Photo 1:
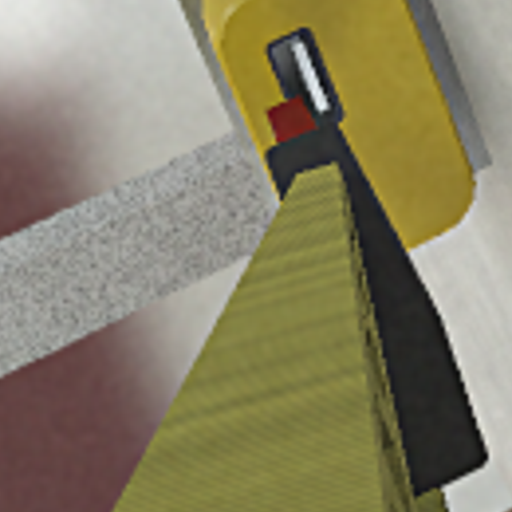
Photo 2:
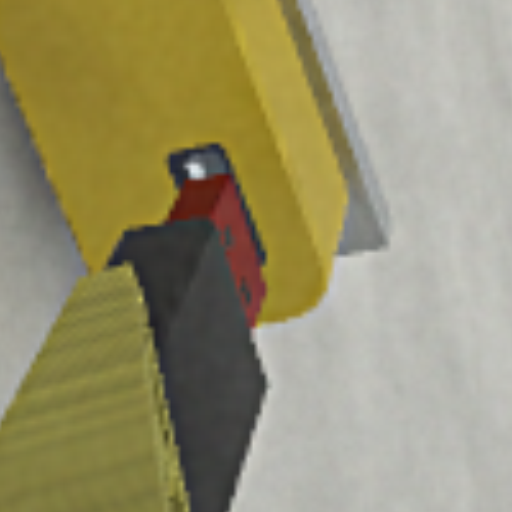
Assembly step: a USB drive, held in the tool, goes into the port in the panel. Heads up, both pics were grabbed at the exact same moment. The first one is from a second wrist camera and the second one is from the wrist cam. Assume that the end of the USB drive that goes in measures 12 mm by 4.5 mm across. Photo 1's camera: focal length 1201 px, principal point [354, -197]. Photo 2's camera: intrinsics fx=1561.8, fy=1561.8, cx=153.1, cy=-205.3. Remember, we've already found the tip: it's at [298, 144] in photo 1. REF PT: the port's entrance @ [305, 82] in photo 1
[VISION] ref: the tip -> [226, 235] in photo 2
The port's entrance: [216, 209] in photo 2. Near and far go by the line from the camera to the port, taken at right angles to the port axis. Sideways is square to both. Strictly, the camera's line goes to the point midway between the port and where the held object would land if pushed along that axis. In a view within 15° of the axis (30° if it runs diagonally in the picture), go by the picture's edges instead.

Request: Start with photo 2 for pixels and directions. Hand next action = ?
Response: Tilt the USB drive's rear end 3° farther from the camera, pivoting on its tip. Roll it 2° counterclockwise, as seen from its rear end. Shift the USB drive 2 mm left and 4 mm farther from the camera. Then push it straight in.
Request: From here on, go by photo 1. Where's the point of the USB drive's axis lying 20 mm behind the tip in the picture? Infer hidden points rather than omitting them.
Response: [339, 236]
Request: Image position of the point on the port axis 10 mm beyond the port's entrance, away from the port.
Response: [322, 114]
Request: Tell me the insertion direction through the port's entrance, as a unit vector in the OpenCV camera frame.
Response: [-0.24, -0.15, 0.96]
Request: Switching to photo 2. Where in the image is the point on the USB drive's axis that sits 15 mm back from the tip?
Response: [187, 329]
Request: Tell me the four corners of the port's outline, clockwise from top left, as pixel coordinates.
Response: [172, 159], [218, 149], [260, 259], [215, 267]
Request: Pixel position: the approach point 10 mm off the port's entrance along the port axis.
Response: [194, 268]
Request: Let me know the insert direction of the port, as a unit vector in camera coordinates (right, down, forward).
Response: [0.24, -0.30, 0.92]
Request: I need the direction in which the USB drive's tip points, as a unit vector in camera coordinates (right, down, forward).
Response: [0.26, -0.24, 0.94]
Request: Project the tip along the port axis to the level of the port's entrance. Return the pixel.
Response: [246, 179]
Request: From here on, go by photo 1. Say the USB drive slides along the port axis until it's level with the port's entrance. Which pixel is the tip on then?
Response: [283, 112]
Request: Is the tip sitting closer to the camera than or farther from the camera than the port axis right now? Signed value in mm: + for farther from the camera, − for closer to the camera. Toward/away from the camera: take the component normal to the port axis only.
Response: 2
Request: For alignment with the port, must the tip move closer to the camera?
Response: Yes
